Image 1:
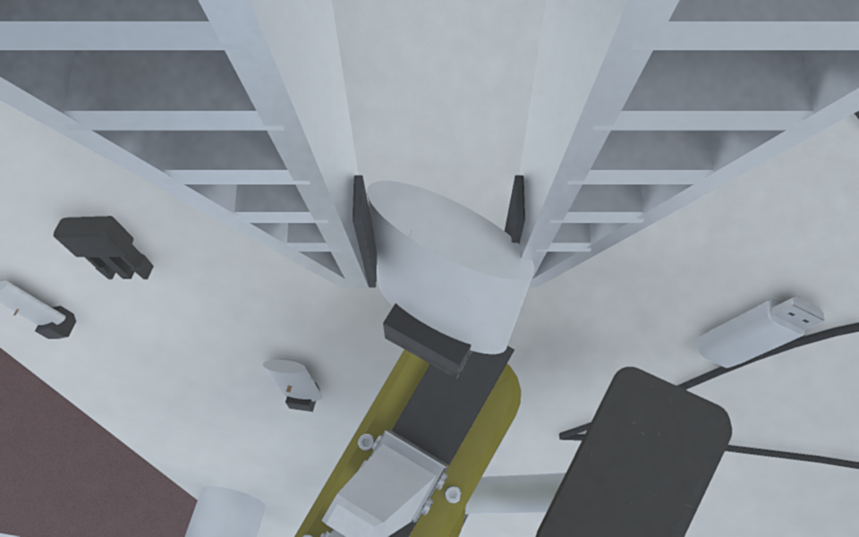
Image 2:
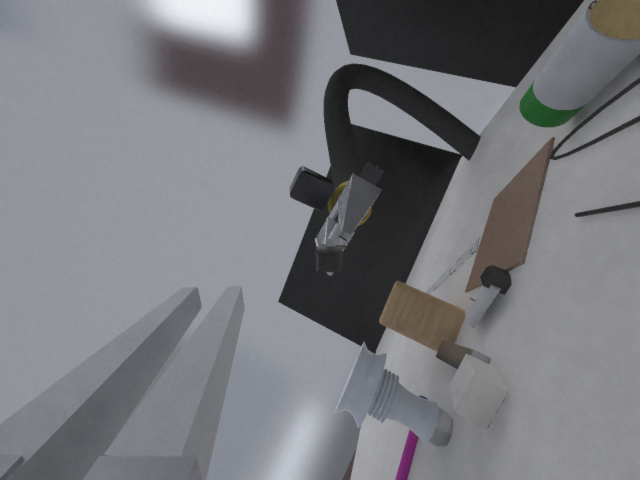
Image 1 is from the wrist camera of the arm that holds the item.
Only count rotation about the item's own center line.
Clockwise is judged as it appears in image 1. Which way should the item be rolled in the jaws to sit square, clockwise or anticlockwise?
anticlockwise
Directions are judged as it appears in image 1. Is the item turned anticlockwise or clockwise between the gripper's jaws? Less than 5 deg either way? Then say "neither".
clockwise
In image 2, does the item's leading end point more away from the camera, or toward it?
toward
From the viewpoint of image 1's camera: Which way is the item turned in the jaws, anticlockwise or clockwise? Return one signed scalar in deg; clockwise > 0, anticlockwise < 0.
29.6
